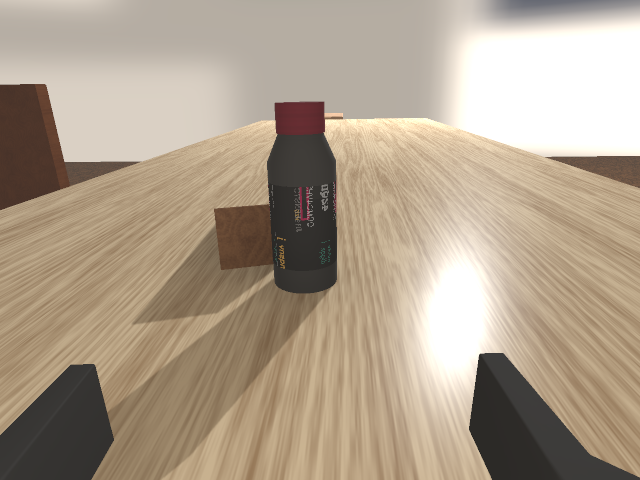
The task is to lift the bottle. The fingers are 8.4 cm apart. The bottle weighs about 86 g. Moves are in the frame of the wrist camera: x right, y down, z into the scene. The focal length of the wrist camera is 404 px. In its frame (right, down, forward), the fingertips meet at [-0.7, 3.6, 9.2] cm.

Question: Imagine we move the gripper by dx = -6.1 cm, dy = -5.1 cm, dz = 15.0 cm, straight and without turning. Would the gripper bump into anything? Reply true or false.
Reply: true

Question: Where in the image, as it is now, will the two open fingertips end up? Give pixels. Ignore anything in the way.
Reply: [136, 216] and [277, 213]
